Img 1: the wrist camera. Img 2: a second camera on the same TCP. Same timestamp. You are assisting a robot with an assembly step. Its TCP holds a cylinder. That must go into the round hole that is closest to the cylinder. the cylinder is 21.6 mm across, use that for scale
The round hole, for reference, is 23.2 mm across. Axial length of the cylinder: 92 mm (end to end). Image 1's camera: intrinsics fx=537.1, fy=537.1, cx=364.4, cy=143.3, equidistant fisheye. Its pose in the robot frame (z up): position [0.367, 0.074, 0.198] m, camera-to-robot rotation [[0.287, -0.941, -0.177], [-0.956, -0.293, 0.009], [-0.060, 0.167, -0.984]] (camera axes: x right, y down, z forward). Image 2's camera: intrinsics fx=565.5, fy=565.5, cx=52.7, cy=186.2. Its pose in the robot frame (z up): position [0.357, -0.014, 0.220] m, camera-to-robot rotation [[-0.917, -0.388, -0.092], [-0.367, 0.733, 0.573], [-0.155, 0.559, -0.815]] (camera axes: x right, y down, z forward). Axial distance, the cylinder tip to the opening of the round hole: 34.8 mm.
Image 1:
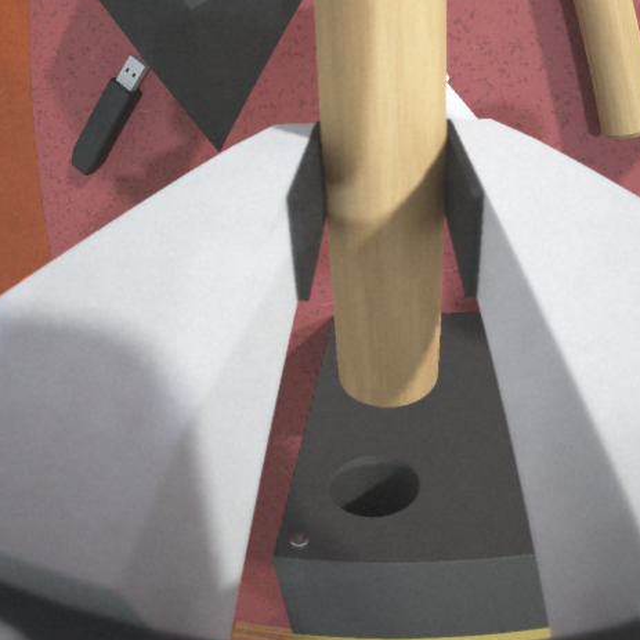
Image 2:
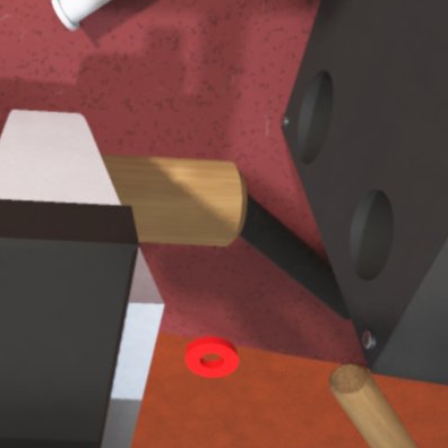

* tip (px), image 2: [233, 203]
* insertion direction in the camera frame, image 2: [0.99, 0.13, -0.10]
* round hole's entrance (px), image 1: [374, 484]
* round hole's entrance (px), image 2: [370, 234]
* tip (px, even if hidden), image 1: [388, 378]
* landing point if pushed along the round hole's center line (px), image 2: [376, 222]
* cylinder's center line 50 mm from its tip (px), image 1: [384, 168]
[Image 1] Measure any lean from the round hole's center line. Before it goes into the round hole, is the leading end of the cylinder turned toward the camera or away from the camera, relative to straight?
away
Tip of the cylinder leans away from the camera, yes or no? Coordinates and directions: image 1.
Yes
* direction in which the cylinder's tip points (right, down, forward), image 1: [0.03, 0.95, 0.31]
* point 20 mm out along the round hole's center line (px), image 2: [288, 224]
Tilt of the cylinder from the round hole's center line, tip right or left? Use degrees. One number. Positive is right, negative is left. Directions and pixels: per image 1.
-0.3
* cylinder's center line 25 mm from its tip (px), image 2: [136, 198]
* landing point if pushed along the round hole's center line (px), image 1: [390, 485]
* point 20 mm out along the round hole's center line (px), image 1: [371, 428]
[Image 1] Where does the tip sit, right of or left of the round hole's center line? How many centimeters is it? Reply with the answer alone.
right, 0.42 cm
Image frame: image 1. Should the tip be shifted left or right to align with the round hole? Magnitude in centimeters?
left, 0.42 cm
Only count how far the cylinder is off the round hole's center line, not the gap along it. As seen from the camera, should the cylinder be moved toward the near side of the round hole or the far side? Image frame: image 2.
far
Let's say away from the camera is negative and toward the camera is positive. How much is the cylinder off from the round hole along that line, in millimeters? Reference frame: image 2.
+2.7 mm
